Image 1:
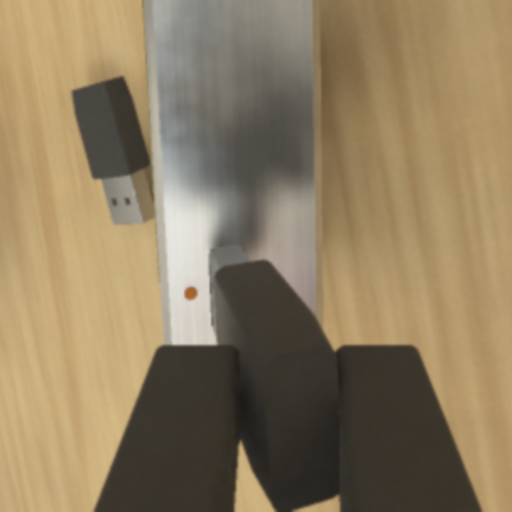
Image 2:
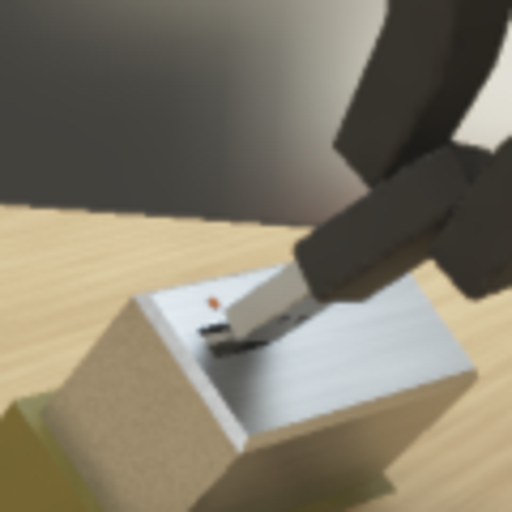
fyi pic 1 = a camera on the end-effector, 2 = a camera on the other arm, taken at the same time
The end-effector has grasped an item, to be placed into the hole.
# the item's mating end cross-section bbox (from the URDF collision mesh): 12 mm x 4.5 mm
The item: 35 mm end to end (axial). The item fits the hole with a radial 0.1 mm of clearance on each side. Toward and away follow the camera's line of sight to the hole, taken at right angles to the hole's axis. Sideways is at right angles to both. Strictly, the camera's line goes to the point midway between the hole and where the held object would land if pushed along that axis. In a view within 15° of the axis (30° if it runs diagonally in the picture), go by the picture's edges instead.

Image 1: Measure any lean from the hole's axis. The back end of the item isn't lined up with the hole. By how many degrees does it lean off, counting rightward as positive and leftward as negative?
+11°
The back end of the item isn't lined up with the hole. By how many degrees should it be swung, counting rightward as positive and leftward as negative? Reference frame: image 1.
-11°
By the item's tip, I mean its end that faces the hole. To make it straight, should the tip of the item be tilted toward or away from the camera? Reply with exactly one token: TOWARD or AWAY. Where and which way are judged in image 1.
TOWARD
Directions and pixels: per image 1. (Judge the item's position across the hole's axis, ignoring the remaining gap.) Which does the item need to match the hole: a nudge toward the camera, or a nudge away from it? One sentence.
It needs a nudge away from the camera.
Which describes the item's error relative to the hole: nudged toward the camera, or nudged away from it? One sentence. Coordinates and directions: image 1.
It's nudged toward the camera.
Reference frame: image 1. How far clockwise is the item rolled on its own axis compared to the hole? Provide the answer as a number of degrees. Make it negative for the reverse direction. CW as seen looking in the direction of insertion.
1
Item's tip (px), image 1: (226, 287)
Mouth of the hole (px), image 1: (225, 289)
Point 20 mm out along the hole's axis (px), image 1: (230, 394)
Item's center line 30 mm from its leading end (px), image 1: (289, 400)
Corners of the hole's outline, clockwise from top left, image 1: (208, 253), (240, 250), (242, 324), (211, 327)
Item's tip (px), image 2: (250, 325)
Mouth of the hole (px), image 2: (234, 336)
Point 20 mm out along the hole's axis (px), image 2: (330, 225)
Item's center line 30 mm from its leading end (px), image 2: (450, 193)
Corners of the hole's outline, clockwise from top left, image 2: (195, 328), (253, 314), (273, 344), (216, 358)
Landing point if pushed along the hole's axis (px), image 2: (242, 335)
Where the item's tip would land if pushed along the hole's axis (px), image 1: (225, 279)
